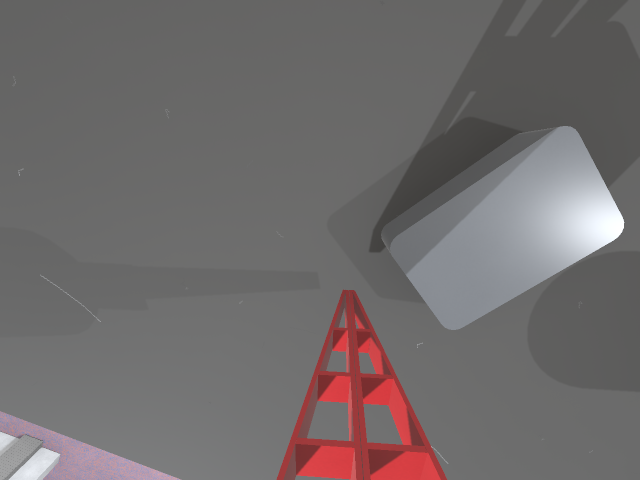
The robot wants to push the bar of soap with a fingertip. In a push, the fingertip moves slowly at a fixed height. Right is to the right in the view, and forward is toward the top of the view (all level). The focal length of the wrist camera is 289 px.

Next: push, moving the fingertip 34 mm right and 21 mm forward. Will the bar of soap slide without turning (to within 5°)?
Yes

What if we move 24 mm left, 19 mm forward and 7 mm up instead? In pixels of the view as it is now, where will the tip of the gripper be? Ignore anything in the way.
[297, 266]

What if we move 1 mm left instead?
[346, 297]
